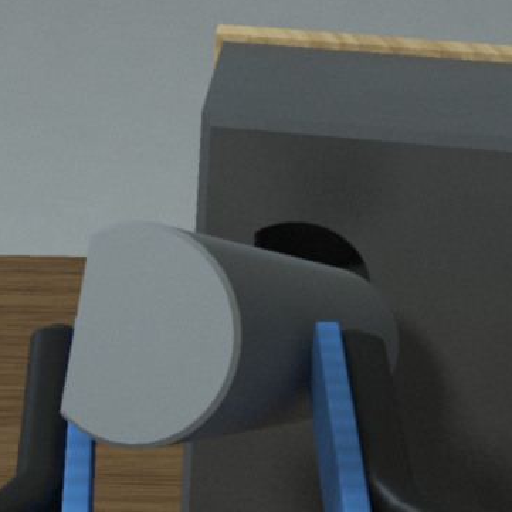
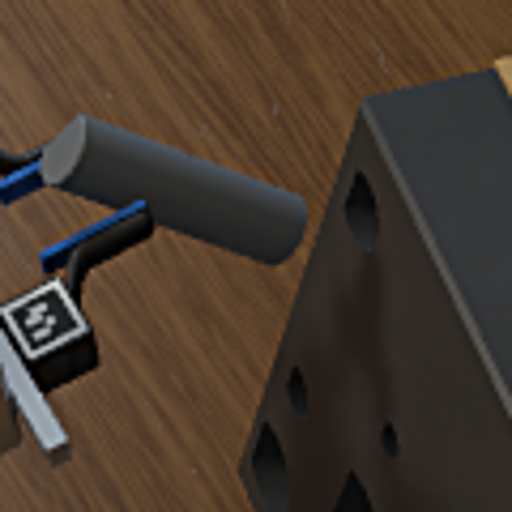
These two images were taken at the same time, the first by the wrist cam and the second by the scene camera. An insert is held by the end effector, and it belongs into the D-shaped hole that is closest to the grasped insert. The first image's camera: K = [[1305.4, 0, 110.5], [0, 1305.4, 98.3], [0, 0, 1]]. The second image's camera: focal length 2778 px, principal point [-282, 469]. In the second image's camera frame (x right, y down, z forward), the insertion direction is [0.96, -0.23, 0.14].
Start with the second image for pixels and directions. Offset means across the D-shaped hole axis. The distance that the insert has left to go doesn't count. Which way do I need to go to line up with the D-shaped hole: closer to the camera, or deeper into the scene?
Deeper into the scene.
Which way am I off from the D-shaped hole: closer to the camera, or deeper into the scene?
Closer to the camera.
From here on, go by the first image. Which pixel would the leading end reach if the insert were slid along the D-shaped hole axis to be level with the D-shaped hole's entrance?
[328, 261]
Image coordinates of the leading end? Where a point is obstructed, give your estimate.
[326, 340]
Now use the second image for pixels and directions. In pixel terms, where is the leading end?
[284, 230]
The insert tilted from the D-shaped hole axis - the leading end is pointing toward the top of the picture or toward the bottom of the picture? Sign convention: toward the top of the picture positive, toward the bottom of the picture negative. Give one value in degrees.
-28
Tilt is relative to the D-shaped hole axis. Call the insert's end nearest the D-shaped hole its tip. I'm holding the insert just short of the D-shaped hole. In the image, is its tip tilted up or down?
Down
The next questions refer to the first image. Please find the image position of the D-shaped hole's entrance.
[296, 288]
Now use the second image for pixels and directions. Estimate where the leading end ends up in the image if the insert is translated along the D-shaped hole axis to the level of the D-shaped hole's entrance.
[370, 210]
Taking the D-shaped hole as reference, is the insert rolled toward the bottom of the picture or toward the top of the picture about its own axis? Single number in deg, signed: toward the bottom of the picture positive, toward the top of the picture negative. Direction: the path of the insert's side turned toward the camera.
0
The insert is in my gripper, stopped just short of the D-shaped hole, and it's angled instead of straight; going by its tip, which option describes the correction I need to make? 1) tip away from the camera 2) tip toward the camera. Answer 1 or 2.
2
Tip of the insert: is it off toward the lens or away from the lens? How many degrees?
Away from the lens, 17°
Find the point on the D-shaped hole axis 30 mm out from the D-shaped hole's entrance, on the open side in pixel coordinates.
[245, 235]
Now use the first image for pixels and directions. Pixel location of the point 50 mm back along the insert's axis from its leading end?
[190, 335]
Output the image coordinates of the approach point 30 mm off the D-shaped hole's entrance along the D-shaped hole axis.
[288, 403]
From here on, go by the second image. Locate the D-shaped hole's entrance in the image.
[360, 209]
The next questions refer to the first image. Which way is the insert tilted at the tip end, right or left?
Right
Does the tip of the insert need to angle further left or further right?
Further left
